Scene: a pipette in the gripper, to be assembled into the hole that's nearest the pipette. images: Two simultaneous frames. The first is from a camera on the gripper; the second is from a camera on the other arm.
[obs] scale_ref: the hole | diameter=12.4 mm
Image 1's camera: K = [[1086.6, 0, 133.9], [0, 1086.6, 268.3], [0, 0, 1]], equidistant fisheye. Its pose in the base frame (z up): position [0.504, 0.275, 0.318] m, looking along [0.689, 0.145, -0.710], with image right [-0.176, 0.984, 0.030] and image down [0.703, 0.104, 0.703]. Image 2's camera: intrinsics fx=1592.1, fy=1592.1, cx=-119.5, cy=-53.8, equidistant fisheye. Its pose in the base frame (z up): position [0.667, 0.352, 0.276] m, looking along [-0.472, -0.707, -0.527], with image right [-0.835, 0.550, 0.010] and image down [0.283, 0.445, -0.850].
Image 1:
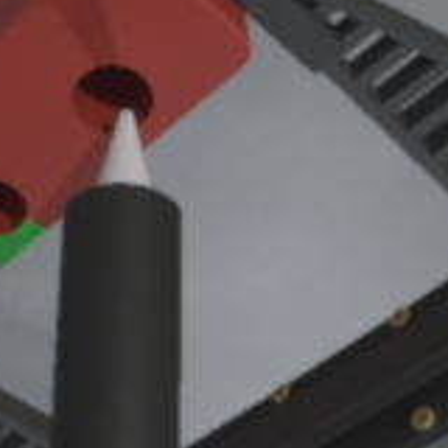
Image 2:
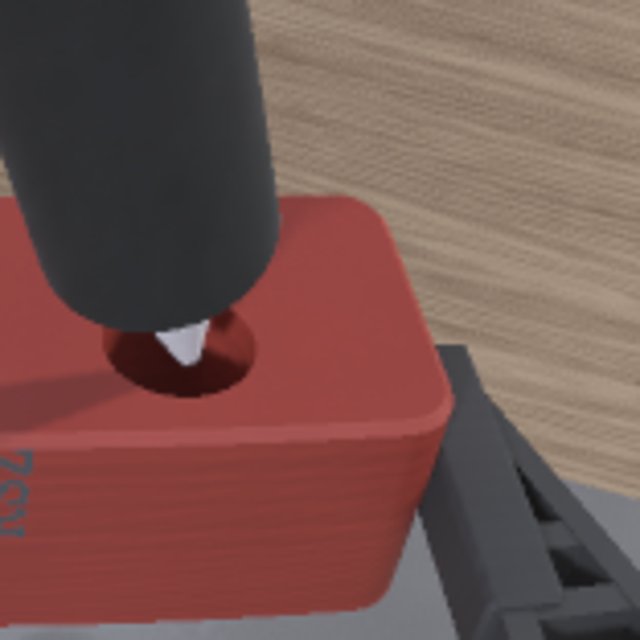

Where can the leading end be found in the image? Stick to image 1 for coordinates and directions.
(126,114)

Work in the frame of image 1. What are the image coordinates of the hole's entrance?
(112,99)

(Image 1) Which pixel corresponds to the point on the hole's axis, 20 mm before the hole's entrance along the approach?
(109,182)

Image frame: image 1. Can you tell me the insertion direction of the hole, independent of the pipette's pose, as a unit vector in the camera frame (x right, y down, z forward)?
[0.00, -0.68, 0.73]

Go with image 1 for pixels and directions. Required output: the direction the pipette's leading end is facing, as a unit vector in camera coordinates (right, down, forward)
[0.02, -0.90, 0.43]

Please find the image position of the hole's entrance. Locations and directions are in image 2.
(179,342)

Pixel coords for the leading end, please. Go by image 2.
(188,353)

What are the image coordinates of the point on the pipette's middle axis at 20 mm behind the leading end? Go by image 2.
(152,204)

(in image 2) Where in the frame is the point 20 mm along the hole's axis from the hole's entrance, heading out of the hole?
(212,139)

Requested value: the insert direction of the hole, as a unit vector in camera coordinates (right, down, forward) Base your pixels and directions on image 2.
[-0.01, 0.87, 0.49]

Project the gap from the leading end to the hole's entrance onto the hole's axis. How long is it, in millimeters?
1.3 mm

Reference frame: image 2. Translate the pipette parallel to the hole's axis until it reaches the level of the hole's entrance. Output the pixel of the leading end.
(186,365)

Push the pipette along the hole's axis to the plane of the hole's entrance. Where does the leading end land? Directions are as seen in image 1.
(126,109)

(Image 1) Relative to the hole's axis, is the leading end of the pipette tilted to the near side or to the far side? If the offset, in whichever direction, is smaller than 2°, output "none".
Near side

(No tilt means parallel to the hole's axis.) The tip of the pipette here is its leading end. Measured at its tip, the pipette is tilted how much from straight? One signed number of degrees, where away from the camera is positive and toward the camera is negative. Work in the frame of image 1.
-21.6°

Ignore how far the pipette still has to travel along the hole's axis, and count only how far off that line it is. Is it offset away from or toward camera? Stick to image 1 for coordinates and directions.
Away

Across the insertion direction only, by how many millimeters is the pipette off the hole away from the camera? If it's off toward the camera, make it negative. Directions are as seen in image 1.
+1.6 mm

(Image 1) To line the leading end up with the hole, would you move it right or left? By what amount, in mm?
Left, 2.1 mm

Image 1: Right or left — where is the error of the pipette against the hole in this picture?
Right

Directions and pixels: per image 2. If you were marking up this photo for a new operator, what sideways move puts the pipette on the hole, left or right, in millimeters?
Left, 0.8 mm

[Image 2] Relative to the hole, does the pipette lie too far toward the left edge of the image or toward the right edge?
It lies too far toward the right edge.
